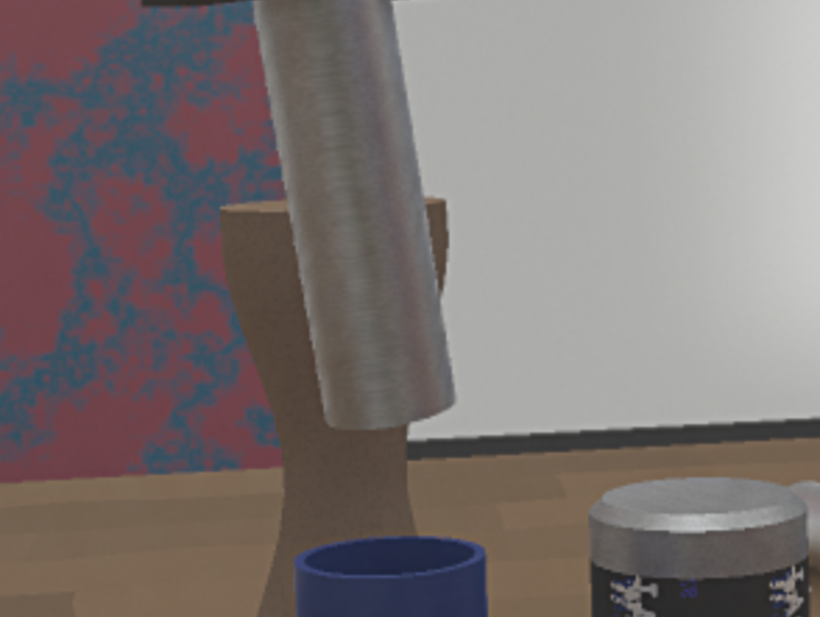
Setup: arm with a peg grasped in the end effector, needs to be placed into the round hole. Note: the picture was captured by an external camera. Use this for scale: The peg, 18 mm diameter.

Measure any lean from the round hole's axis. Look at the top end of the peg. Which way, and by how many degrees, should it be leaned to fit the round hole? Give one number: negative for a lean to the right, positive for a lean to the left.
-7°
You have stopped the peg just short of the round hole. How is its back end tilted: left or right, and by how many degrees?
Left, 7°
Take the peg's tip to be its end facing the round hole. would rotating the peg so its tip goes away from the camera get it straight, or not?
no
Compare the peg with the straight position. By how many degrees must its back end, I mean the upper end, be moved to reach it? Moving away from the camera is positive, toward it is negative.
+6°
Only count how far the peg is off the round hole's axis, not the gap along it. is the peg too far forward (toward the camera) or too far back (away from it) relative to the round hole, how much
too far back, 13.3 mm
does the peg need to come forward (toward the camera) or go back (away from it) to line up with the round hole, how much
forward, 13.3 mm
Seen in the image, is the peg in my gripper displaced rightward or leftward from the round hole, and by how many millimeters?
Rightward, 0.9 mm
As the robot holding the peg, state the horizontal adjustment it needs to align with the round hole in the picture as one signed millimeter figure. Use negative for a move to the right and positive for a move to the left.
+0.9 mm
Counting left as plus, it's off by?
-0.9 mm
